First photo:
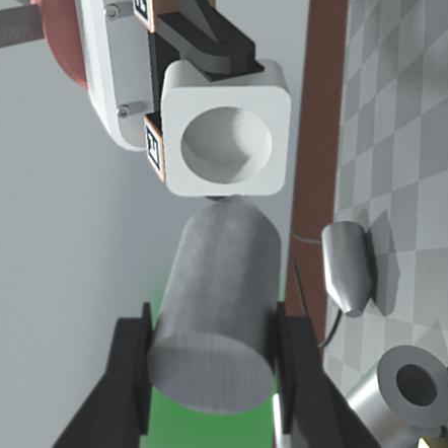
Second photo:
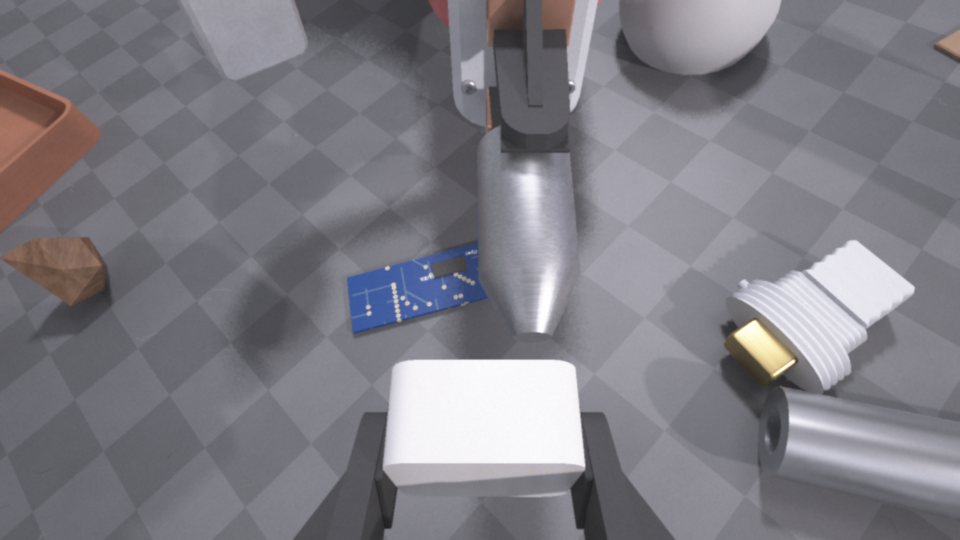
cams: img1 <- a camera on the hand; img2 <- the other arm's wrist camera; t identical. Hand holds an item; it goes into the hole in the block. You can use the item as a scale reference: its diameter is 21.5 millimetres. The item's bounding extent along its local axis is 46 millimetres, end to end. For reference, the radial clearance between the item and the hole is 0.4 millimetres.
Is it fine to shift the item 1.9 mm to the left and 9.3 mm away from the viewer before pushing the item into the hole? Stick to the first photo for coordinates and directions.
No. That move goes the wrong way. Tilt the item's rear end 8.8° to the right, pivoting on its tip. Shift the item 1.9 mm to the left and 9.3 mm toward the viewer. Then push it straight in.
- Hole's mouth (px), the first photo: (225, 147)
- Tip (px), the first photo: (237, 207)
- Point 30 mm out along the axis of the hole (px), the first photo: (230, 227)
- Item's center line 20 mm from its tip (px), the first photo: (227, 266)
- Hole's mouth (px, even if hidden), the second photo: (487, 391)
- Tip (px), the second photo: (532, 337)
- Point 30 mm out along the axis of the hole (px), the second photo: (486, 256)
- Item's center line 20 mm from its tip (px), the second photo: (527, 248)
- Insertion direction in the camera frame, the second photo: [0.00, 0.85, -0.53]
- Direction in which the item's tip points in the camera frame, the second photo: [0.01, 0.92, -0.39]
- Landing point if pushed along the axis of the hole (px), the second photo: (535, 395)
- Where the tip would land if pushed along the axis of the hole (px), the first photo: (235, 178)
